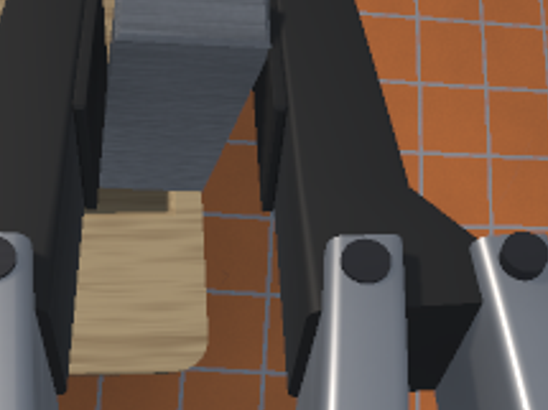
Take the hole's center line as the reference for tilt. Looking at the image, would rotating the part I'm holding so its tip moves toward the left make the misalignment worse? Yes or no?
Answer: Yes

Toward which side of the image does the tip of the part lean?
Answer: Left

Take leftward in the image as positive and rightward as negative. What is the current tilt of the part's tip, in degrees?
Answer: 5°

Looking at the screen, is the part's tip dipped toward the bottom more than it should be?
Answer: Yes

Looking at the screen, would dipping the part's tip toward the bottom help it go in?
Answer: No

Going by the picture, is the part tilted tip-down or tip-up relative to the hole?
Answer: tip-down

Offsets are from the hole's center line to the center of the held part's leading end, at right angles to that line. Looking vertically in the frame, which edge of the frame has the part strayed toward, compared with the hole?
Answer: The bottom edge

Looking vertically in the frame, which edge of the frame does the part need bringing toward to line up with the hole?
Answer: The top edge

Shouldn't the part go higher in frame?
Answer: Yes

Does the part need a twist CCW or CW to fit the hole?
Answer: It needs a 3° twist CCW.

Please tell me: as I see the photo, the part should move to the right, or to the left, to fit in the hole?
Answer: To the left

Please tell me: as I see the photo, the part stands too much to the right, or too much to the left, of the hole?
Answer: Too much to the right
